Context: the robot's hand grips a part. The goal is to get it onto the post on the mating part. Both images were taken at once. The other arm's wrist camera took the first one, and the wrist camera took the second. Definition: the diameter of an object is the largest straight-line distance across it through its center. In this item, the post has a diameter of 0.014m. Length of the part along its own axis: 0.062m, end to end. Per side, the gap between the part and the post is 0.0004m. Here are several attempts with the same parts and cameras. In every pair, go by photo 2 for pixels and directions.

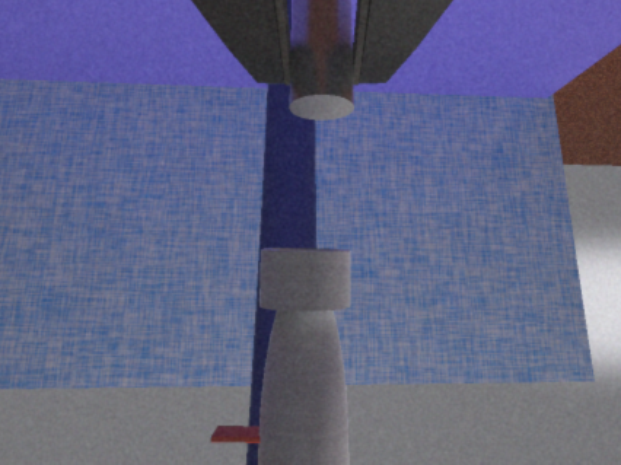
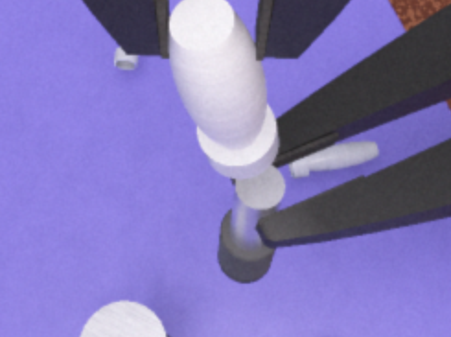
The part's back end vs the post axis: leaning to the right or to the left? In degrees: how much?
left, 8°

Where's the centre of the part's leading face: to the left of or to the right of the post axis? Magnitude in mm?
left, 7 mm

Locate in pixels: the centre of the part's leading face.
(241, 143)

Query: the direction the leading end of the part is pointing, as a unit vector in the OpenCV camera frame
[0.17, 0.40, 0.90]

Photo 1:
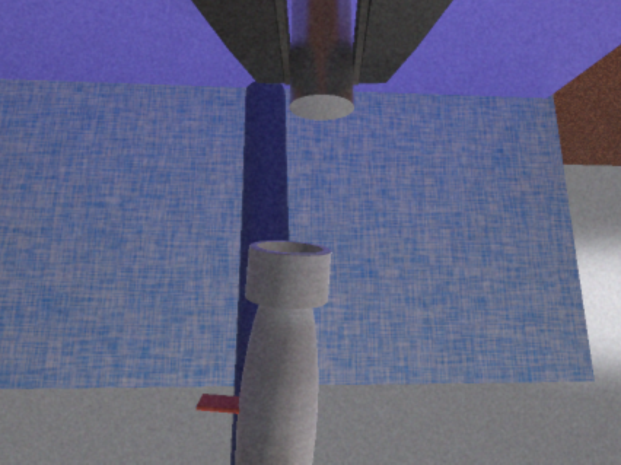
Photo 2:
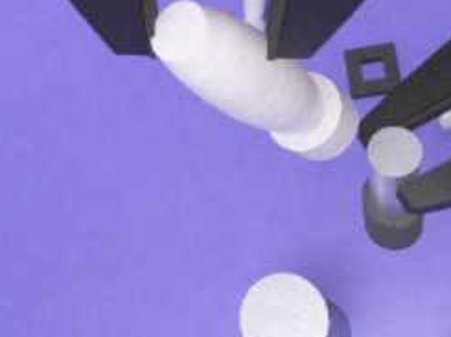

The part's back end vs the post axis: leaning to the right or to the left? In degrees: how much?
left, 18°

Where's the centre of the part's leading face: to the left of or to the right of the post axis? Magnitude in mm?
left, 17 mm

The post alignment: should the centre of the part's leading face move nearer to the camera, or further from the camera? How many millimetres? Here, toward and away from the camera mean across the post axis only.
0 mm

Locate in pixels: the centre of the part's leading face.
(321, 122)

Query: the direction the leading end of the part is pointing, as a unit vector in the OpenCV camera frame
[0.53, 0.29, 0.79]

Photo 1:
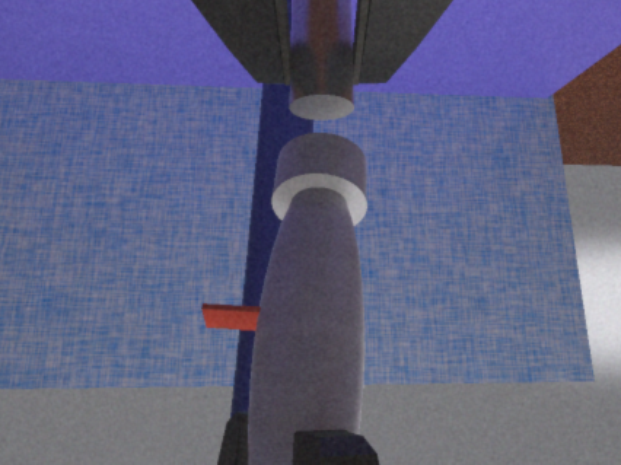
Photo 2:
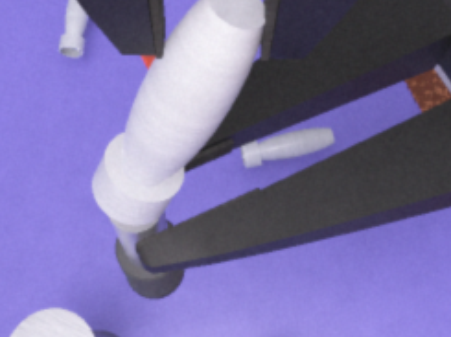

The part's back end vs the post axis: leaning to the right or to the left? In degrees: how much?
right, 25°

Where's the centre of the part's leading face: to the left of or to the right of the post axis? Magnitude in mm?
0 mm

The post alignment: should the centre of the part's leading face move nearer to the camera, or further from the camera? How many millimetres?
0 mm

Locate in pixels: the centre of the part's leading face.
(130, 189)

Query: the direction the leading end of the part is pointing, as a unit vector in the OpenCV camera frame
[-0.35, 0.60, 0.72]
